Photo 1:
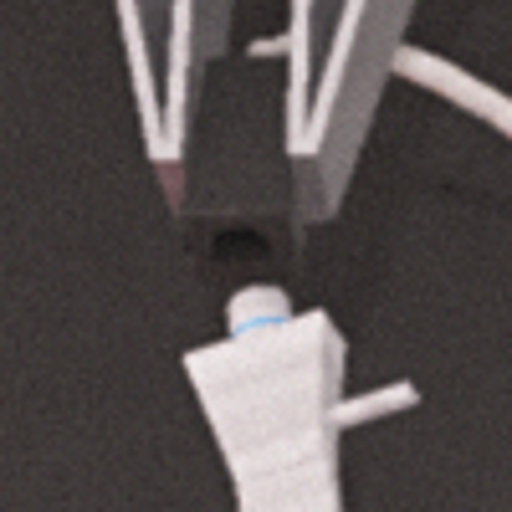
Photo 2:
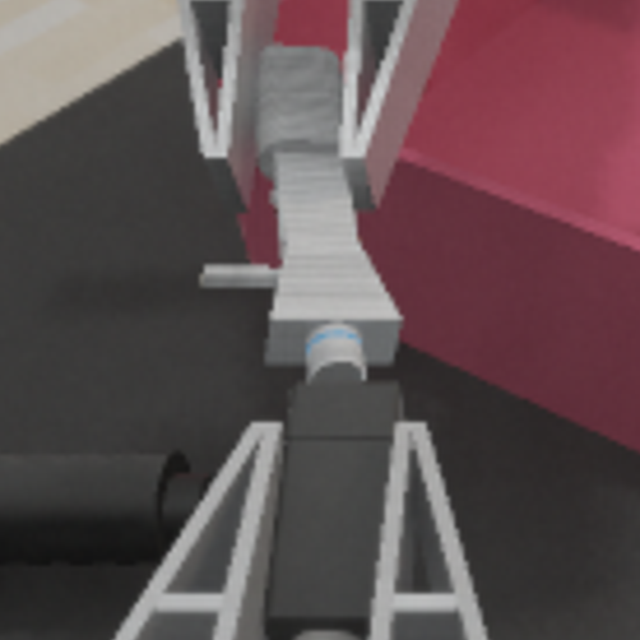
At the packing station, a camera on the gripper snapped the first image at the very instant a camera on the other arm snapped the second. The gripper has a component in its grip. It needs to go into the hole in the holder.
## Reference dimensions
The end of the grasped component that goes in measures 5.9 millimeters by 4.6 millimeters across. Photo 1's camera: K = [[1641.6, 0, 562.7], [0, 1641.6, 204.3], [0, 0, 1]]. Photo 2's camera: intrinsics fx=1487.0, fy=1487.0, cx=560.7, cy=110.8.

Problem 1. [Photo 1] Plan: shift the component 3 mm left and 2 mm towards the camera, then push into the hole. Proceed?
Not yet. Tilt the component's back end 14° left and 6° towards the camera, pivoting on its tip. Turn it 13° clockwise, as seen from its back end. Then make that move, and slide it straight in.
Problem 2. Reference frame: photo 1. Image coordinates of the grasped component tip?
(258, 304)
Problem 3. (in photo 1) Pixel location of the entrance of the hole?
(239, 249)
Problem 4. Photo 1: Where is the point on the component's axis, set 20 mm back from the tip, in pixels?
(287, 483)
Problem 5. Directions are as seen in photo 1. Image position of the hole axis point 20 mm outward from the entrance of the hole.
(215, 408)
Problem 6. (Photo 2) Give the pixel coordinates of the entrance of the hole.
(350, 408)
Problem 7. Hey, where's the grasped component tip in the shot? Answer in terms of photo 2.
(338, 380)
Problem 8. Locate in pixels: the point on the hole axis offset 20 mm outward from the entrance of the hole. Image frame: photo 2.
(366, 247)
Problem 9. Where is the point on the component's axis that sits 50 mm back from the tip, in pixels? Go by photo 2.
(298, 89)
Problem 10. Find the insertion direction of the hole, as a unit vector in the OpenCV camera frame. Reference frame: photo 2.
[0.01, 0.75, -0.66]
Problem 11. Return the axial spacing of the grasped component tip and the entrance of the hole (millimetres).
5 mm
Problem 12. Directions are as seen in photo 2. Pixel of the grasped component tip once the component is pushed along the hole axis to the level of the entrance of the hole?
(333, 422)
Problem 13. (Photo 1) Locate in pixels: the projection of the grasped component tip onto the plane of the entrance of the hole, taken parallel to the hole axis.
(263, 267)
